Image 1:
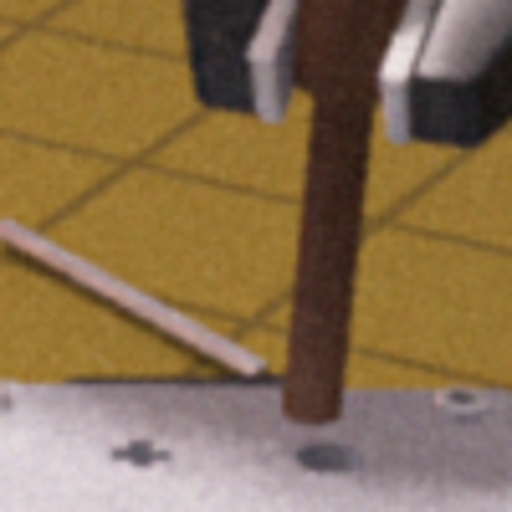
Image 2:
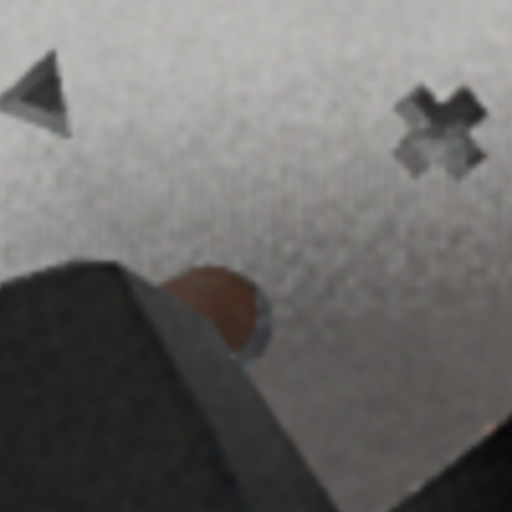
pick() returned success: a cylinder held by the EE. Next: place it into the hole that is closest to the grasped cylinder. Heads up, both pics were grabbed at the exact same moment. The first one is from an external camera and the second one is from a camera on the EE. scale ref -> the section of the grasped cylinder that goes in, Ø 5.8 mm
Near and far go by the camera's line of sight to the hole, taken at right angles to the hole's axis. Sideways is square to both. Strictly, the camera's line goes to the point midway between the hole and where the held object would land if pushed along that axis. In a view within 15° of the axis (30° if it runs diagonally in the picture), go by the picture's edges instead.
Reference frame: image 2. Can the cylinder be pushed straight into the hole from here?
Not yet. Move the cylinder 0.8 mm toward the bottom of the picture and 2.0 mm to the far side. Then guide it straight in.
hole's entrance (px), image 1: (328, 457)
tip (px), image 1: (311, 411)
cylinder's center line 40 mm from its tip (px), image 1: (353, 17)
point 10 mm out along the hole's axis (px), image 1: (337, 365)
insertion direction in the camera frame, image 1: [0.03, 0.83, 0.56]
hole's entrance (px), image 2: (220, 322)
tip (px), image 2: (210, 312)
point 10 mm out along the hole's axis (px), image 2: (156, 355)
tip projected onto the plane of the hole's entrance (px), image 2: (241, 295)
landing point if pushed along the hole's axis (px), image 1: (306, 459)
